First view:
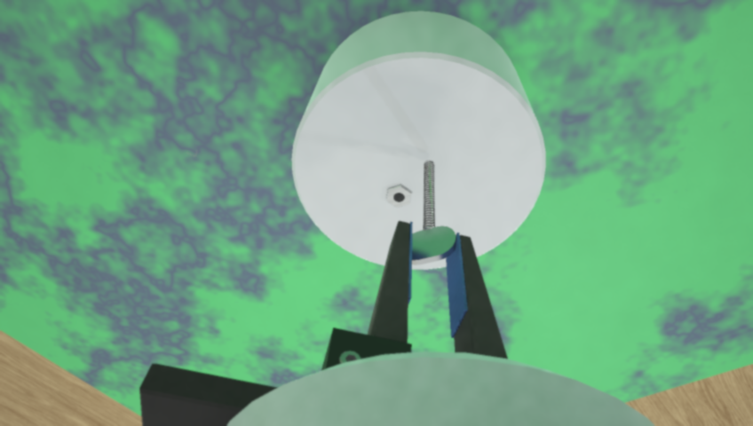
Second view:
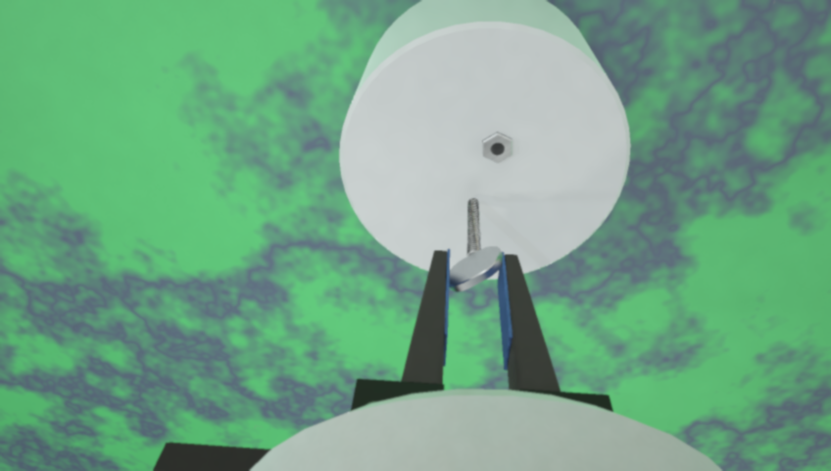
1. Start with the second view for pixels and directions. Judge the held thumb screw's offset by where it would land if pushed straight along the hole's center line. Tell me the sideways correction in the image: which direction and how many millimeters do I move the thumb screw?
Right, 8.9 mm

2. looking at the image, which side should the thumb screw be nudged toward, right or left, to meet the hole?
right

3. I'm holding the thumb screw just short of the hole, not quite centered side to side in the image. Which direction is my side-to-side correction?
Rightward.

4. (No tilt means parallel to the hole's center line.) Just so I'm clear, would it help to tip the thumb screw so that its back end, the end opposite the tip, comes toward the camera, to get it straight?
No

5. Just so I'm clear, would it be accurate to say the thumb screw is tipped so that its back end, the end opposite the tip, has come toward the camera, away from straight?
Yes

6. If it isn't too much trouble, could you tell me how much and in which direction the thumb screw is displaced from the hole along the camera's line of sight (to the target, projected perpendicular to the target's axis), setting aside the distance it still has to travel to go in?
17.4 mm away from the camera

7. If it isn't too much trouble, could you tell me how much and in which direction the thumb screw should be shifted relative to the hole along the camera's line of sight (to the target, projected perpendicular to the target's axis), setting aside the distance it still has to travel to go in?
17.4 mm toward the camera
